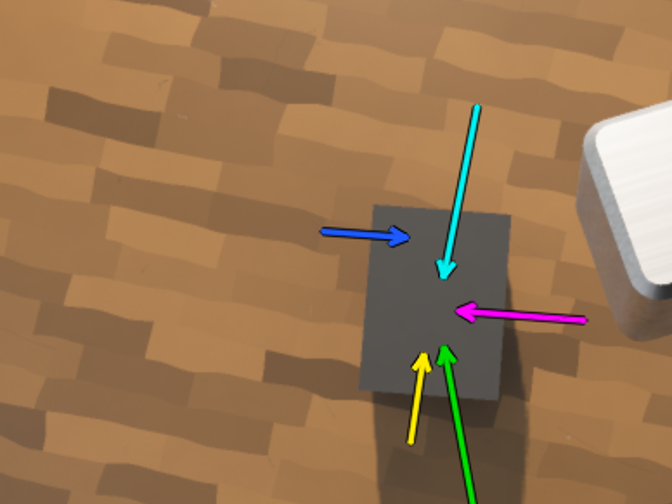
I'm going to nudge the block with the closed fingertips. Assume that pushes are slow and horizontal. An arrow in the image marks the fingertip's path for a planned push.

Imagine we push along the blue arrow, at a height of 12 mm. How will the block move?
It slides, and turns clockwise by about 25° (seen from above).
